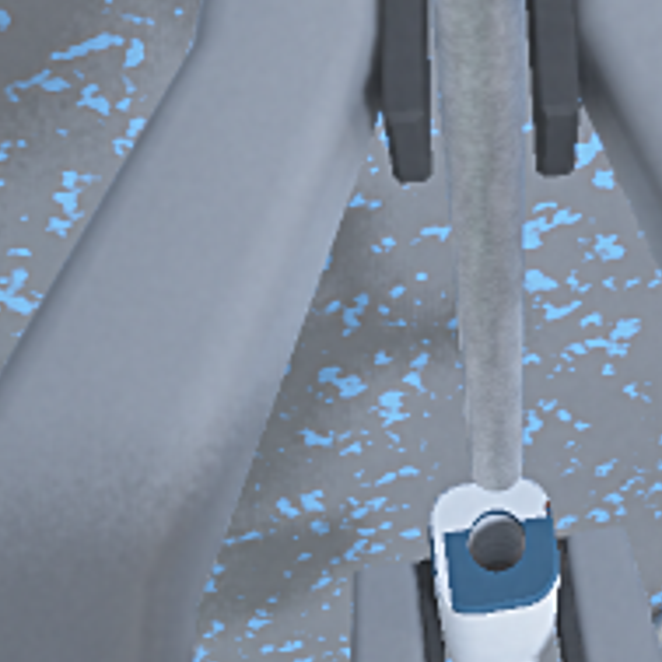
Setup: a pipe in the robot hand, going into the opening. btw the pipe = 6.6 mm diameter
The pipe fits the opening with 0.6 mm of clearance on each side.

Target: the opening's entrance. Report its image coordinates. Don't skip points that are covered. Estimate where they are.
[496, 540]
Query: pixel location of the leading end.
[495, 464]
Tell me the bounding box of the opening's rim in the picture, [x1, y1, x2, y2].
[467, 509, 525, 571]
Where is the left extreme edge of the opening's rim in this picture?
[467, 541]
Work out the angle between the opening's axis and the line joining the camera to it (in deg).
16 deg
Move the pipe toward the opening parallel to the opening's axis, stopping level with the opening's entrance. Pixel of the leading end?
[498, 519]
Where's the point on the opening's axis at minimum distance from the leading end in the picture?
[494, 486]
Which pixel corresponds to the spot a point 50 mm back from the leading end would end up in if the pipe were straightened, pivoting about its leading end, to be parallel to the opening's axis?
[488, 286]
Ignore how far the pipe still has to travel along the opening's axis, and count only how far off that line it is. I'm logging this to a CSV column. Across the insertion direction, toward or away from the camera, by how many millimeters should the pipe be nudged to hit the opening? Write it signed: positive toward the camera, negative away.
2.6
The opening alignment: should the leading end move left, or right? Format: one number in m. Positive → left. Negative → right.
+0.0003
